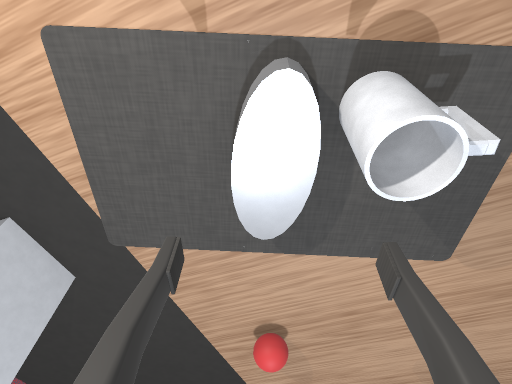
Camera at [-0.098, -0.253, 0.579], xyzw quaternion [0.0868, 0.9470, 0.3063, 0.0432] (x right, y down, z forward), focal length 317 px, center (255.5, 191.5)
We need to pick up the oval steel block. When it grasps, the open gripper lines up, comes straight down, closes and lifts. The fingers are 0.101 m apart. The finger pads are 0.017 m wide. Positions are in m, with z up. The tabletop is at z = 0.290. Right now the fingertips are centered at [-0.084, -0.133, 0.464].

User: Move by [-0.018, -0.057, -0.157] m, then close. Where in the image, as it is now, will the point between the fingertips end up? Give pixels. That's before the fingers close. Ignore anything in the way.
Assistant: [285, 55]

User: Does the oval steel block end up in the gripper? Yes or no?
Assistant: No

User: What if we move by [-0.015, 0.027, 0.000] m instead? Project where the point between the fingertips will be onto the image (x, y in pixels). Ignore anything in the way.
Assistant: [313, 280]

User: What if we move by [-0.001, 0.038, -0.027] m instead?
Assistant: [288, 259]
